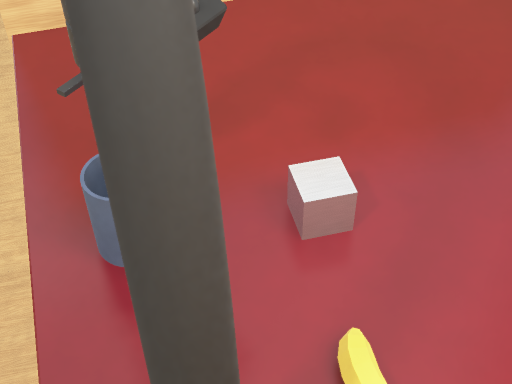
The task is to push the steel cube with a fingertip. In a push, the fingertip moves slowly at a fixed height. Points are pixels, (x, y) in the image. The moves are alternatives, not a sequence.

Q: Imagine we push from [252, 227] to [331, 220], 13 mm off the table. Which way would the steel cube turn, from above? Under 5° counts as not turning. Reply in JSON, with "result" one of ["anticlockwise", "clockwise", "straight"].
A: {"result": "anticlockwise"}

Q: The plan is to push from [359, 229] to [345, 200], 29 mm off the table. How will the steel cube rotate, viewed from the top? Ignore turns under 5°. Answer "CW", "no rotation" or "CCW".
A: CCW

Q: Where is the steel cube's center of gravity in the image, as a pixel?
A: [320, 198]

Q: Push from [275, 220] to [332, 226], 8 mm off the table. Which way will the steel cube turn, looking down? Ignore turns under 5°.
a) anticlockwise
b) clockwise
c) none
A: a

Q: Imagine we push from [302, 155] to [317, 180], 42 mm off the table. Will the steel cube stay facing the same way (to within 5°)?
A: Yes
